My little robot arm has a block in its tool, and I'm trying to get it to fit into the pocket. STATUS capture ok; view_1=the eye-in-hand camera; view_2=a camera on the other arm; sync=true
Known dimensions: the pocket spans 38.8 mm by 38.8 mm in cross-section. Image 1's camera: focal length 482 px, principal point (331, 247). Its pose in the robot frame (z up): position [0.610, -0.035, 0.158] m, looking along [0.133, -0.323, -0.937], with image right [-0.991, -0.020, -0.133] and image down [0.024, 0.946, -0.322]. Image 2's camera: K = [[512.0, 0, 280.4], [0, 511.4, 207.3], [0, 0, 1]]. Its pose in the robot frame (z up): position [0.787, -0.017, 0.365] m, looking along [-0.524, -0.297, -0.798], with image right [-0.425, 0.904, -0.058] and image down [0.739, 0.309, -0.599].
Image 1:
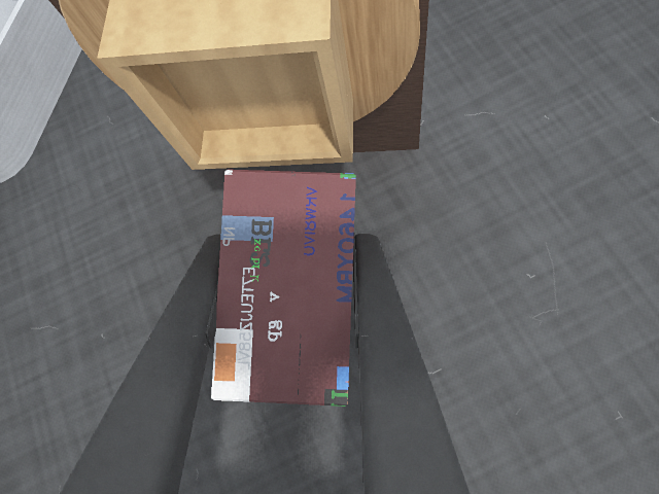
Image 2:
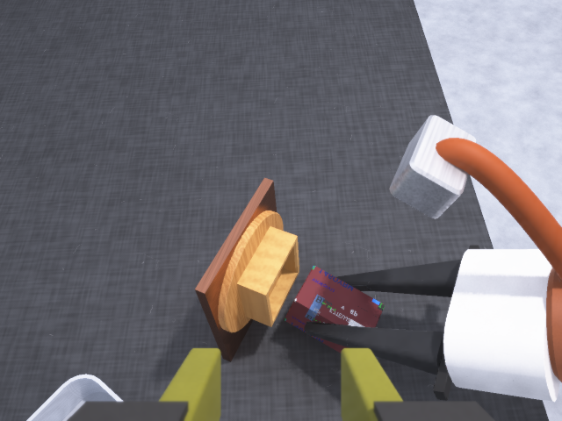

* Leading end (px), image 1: (296, 185)
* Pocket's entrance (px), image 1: (245, 118)
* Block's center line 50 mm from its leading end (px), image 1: (288, 367)
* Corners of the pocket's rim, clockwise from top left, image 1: (126, 70), (312, 55), (336, 155), (199, 162)
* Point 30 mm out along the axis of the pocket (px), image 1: (235, 236)
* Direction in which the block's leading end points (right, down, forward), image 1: [0.04, -1.00, 0.09]
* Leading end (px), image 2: (298, 292)
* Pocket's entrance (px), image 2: (284, 282)
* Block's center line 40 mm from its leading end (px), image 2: (348, 321)
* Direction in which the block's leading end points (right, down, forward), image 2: [-0.87, -0.48, 0.13]
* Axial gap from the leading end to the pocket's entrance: 6.3 mm
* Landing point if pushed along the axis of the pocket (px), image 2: (290, 289)
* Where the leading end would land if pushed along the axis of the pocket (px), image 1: (297, 164)

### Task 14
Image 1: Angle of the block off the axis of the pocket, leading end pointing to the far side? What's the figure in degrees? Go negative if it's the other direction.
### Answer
-14

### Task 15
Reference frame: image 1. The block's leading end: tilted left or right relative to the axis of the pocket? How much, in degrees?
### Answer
Left, 1°

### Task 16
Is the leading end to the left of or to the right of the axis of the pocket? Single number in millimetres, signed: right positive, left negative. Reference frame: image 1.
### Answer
+14.0

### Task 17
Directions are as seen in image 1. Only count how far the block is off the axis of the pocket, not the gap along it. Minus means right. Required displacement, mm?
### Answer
14.0 mm

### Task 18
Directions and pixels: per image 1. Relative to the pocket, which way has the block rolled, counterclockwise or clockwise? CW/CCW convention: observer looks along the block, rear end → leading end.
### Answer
Clockwise

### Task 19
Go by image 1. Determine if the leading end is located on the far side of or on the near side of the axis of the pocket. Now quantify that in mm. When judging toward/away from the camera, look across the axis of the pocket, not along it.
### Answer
Far side, 20.6 mm

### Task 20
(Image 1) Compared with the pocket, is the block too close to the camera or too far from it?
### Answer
Too far

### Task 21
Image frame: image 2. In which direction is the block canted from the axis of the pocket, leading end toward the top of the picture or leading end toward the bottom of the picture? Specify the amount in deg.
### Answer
Up, 8°
